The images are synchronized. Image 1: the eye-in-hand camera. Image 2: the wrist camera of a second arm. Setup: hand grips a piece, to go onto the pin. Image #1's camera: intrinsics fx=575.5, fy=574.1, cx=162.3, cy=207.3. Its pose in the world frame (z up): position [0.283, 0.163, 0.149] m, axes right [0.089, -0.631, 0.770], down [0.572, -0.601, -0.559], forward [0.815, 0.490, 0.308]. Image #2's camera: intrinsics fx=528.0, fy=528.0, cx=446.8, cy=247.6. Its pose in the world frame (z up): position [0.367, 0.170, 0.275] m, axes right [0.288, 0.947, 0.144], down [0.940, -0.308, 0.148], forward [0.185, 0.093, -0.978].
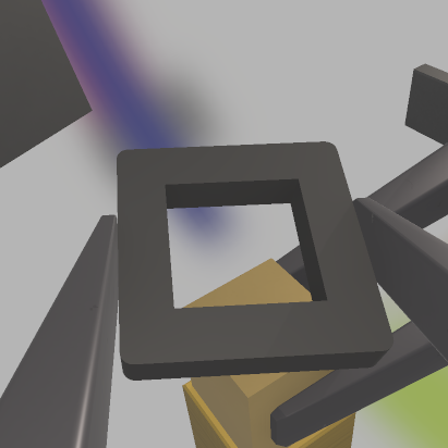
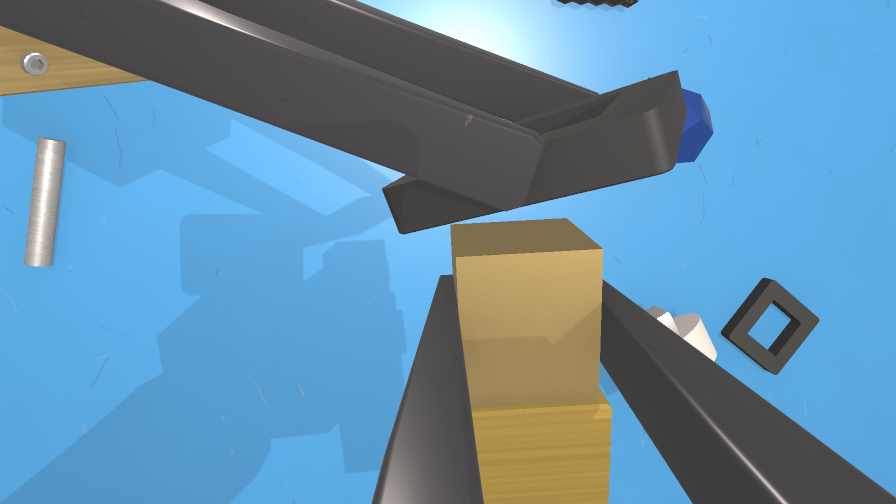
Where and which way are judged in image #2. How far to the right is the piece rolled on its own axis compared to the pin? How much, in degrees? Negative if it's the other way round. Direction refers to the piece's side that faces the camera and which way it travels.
-28
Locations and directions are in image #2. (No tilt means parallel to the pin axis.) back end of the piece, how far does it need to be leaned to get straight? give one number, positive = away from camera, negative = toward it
+3°
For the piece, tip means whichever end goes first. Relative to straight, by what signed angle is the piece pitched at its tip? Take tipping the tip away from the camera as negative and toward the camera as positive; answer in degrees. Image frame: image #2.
-3°
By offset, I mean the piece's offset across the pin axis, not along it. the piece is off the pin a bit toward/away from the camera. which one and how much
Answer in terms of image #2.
away, 1.6 mm
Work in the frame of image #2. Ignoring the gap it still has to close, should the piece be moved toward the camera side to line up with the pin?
Yes
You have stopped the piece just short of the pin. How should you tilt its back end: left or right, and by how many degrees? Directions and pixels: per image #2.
Right, 17°
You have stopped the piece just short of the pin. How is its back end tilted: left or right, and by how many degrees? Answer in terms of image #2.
Left, 17°
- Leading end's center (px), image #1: (235, 261)
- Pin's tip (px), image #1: (260, 320)
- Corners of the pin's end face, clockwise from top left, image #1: (176, 310), (271, 257), (352, 331), (247, 398)
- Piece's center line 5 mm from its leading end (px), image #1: (239, 247)
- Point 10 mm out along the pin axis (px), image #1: (259, 285)
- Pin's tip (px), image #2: (517, 235)
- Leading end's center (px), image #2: (552, 169)
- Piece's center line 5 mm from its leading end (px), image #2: (543, 141)
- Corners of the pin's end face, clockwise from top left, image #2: (450, 224), (566, 218), (603, 248), (455, 257)
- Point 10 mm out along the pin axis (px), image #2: (517, 179)
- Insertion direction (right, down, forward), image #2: [0.05, 0.96, 0.27]
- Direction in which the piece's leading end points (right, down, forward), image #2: [0.34, 0.91, 0.25]
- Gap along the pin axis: 11.3 mm
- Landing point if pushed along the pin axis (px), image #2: (552, 232)
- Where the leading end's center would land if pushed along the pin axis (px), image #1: (239, 300)
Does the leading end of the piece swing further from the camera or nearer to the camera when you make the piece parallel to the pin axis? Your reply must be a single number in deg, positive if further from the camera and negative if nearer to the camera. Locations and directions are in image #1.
-14
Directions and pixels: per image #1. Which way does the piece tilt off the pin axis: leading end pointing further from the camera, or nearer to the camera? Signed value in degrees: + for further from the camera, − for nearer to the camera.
14
